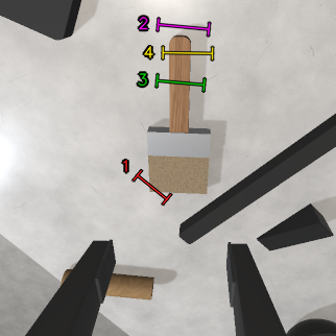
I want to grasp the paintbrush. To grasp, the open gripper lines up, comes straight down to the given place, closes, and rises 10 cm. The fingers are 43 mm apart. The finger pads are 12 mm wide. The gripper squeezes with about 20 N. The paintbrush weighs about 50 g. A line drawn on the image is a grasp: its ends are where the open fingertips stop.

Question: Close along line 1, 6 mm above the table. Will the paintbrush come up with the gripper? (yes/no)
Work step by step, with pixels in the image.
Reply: Open fingertips: (137, 175) and (166, 199)
Way in: clear.
The fingers overlap it by 6 mm from their tips.
They meet a corner or a slope.
That's too steep for friction to hold.
Answer: no
